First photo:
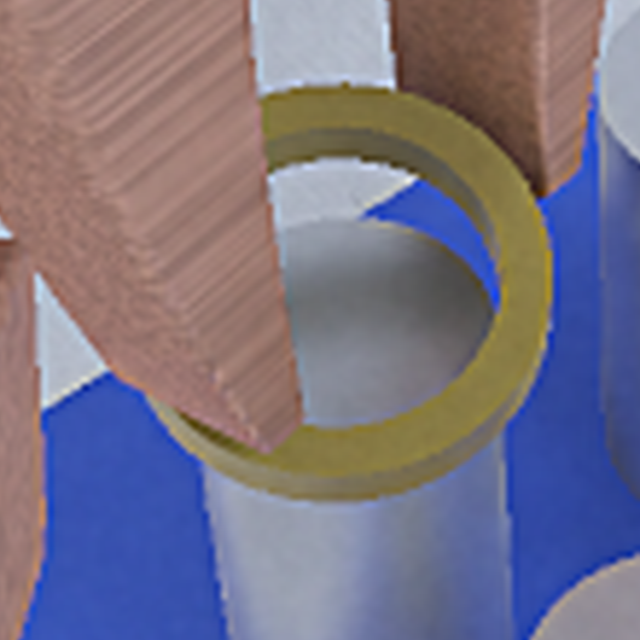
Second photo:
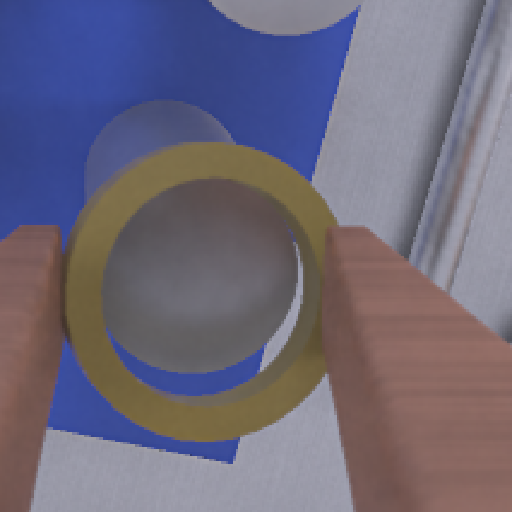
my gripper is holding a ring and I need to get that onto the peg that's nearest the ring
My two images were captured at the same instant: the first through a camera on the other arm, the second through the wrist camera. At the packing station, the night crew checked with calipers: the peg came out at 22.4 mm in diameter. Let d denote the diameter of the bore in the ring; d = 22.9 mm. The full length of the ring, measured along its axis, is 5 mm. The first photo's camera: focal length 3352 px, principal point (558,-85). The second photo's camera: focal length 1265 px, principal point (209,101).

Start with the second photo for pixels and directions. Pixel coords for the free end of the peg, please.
(196,275)

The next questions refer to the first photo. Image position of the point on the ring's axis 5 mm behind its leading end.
(336,273)

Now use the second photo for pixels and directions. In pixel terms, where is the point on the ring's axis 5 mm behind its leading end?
(212,291)

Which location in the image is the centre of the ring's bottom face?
(200,285)

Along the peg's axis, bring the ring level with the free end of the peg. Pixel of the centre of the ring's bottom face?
(196,274)

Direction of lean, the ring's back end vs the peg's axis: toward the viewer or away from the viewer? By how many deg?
8° toward

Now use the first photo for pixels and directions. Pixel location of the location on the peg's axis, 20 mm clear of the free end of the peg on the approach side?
(320,151)

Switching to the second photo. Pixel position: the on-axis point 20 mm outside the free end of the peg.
(219,343)

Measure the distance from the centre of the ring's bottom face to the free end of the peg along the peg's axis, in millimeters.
3.8

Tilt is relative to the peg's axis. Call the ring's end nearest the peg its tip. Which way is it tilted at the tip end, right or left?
left

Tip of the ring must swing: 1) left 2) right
2

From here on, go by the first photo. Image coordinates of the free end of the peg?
(340,337)

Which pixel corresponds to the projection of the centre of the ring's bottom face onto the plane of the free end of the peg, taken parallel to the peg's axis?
(341,338)

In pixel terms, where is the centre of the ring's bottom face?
(337,304)
